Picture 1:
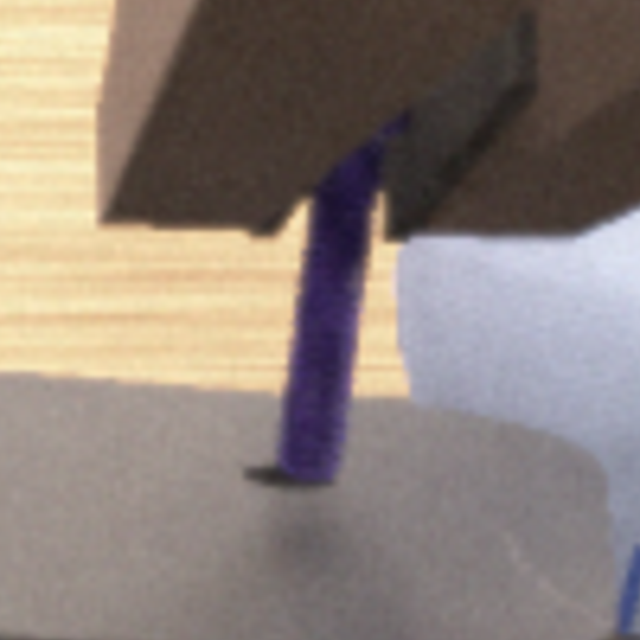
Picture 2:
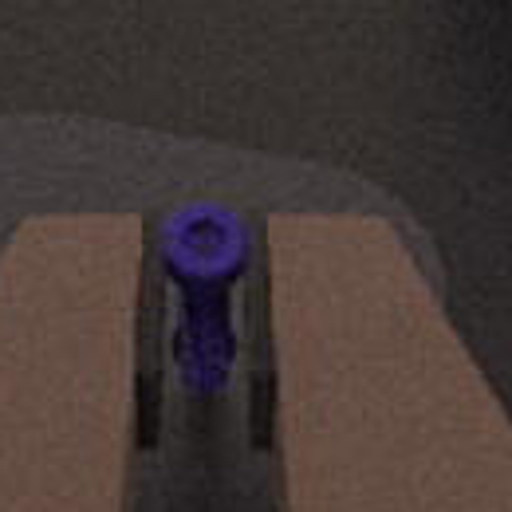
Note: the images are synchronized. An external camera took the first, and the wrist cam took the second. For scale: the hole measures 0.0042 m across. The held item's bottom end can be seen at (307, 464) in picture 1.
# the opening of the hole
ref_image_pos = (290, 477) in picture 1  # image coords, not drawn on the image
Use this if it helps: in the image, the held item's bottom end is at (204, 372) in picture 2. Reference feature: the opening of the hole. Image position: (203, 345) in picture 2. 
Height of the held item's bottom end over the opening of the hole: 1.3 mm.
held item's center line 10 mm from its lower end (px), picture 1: (336, 250)
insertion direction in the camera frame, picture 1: [-0.06, 0.95, 0.31]
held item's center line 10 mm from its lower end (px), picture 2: (204, 302)
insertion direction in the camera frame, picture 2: [0.00, 0.69, 0.72]
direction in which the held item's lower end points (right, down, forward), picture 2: [0.00, 0.54, 0.84]
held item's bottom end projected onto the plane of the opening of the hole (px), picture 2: (204, 384)
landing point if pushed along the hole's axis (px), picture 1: (305, 493)
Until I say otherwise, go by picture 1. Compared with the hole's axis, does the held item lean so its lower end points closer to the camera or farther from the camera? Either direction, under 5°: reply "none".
farther
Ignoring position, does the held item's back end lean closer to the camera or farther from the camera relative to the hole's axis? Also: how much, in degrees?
11° closer
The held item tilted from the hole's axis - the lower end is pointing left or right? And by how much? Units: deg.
3° left
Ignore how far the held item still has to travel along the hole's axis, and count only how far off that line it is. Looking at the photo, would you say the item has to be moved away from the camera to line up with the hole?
Yes
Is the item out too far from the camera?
No
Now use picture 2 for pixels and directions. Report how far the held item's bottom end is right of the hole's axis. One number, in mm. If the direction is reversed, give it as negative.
0
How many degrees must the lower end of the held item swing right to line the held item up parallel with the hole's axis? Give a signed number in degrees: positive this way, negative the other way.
0
